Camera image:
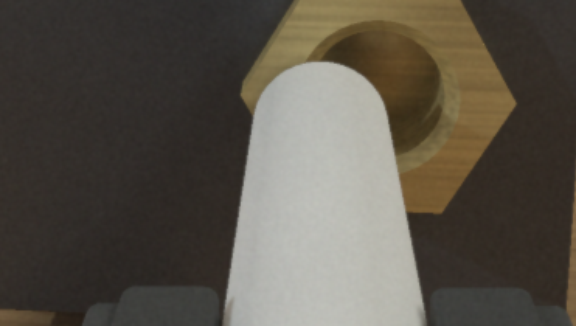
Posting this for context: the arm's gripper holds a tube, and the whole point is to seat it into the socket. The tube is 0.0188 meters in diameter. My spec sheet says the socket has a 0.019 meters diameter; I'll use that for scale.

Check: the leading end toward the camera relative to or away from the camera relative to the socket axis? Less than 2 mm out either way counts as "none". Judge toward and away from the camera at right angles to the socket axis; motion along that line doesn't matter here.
away

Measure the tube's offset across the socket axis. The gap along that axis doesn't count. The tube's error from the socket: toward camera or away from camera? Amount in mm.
Away from camera, 2.9 mm.
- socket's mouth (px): (377, 99)
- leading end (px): (320, 126)
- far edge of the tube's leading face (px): (326, 189)
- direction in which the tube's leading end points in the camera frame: [0.08, -0.19, 0.98]
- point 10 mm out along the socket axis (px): (381, 123)
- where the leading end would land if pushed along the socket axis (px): (320, 123)
